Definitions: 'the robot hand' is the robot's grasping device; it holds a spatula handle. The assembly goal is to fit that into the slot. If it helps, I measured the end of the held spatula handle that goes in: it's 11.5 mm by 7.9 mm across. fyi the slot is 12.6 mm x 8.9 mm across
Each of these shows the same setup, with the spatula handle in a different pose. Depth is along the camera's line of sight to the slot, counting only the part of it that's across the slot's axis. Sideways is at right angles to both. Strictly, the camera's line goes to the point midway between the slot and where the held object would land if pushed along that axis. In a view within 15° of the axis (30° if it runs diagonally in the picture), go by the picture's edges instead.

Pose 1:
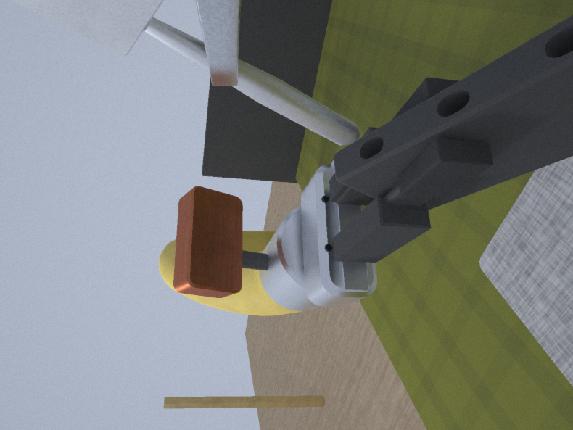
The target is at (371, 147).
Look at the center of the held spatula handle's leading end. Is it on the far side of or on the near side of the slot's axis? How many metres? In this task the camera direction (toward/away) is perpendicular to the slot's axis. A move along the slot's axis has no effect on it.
0.000 m

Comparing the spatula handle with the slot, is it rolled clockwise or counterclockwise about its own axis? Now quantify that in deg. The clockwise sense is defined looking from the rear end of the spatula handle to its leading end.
0°

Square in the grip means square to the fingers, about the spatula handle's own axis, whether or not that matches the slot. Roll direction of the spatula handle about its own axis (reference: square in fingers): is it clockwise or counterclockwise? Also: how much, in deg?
0°

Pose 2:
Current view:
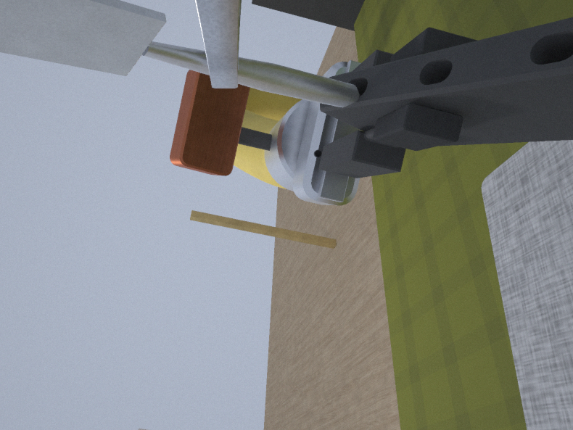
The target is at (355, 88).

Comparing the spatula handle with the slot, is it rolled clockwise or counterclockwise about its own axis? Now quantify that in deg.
19° counterclockwise

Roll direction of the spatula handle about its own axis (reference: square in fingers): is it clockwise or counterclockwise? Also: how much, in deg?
7° clockwise

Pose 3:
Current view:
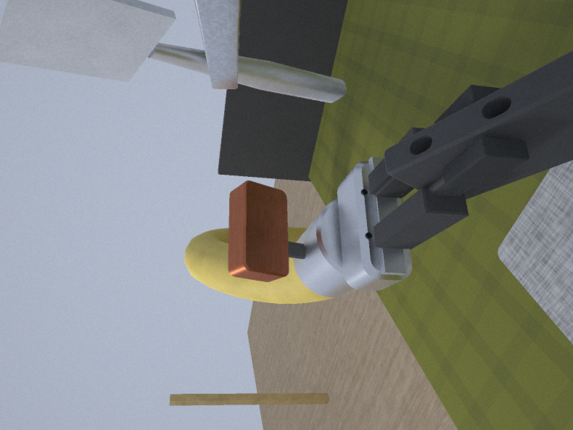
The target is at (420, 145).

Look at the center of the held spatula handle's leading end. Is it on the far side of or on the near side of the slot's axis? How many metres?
0.005 m to the far side

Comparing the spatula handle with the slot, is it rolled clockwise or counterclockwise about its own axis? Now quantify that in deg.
0°

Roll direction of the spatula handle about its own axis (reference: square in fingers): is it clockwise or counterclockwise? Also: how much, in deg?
0°

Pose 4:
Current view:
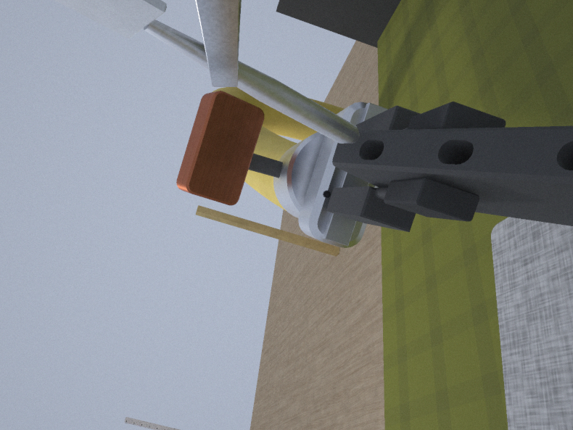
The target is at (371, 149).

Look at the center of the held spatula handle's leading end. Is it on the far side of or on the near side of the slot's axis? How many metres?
0.008 m to the far side

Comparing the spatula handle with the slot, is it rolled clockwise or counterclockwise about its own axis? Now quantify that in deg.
3° counterclockwise

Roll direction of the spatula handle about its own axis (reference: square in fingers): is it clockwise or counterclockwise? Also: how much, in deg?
27° clockwise

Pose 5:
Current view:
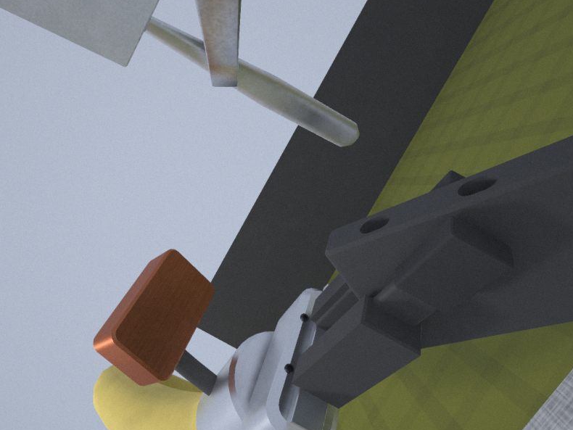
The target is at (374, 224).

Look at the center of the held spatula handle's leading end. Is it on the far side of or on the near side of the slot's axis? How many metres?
0.032 m to the far side

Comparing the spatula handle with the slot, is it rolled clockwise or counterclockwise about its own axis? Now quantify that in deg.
16° counterclockwise

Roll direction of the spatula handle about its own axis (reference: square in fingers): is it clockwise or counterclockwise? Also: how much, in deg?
24° counterclockwise

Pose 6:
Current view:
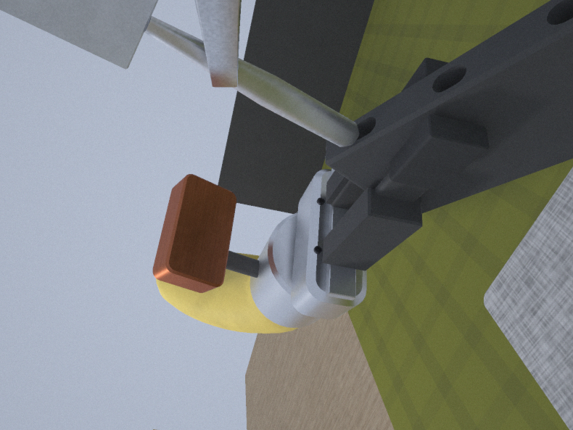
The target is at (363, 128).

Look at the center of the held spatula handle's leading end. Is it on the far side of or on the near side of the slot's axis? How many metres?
0.001 m to the far side

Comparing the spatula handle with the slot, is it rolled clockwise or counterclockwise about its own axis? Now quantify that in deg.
32° counterclockwise

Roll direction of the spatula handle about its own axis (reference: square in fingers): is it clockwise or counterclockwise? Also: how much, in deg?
32° counterclockwise

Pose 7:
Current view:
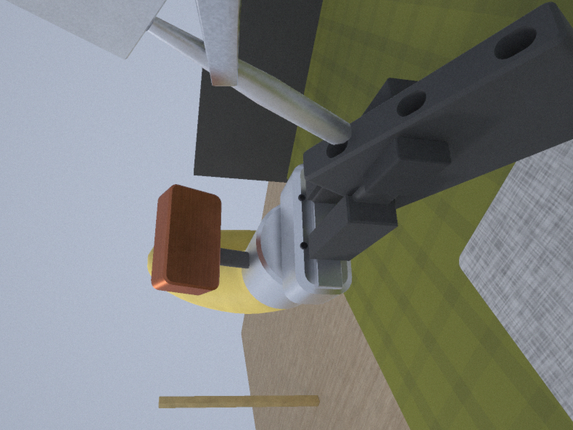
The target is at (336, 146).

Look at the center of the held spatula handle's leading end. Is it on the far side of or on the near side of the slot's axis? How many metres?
0.005 m to the near side

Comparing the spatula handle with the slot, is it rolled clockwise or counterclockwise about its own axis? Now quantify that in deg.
8° counterclockwise

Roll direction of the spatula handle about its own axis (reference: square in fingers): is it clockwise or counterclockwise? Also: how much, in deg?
9° counterclockwise

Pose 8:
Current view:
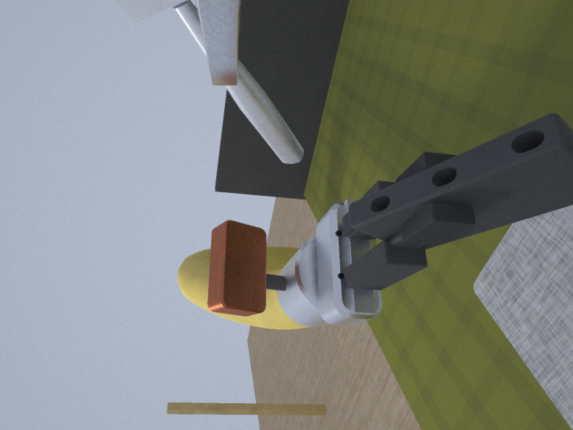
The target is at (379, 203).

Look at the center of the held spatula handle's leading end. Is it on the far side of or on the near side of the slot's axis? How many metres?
0.001 m to the far side

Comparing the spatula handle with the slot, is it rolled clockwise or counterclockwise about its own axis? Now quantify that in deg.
0°

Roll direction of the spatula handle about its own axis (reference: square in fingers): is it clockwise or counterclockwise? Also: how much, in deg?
0°
